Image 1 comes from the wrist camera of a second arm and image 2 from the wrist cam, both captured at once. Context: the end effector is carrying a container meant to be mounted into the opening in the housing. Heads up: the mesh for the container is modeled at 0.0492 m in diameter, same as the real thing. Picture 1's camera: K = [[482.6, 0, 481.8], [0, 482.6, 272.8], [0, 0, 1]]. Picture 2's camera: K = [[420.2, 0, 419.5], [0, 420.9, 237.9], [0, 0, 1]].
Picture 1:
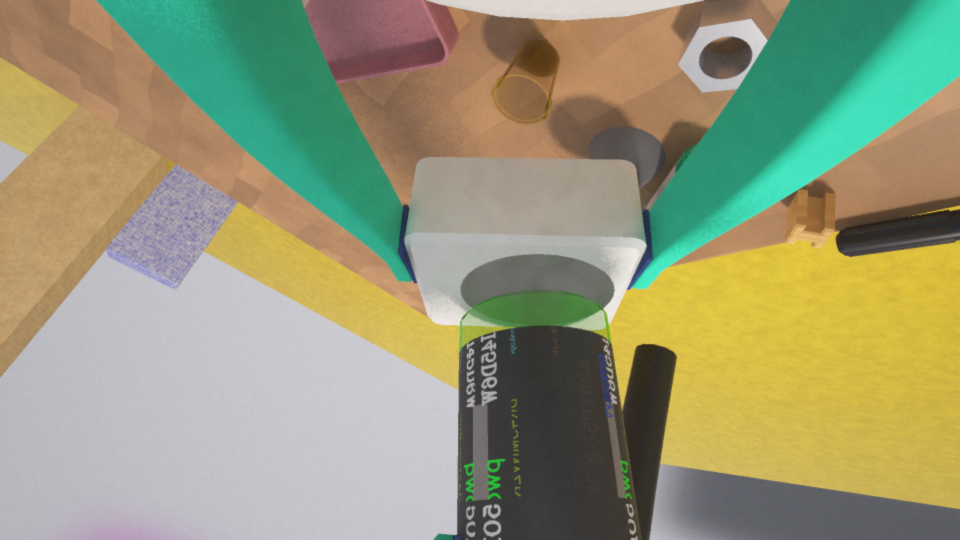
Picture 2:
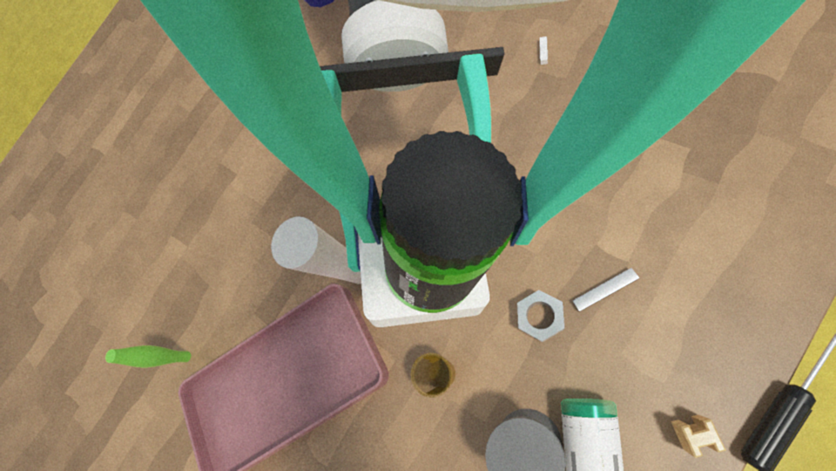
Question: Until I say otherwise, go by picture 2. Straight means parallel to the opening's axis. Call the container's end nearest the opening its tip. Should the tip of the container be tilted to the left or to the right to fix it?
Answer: The tip should be tilted to the right.
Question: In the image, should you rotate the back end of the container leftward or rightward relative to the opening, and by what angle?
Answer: Leftward, 4°
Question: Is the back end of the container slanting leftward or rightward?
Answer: It slants rightward.
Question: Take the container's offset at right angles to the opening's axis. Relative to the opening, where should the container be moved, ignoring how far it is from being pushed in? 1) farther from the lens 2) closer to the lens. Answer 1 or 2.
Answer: 1
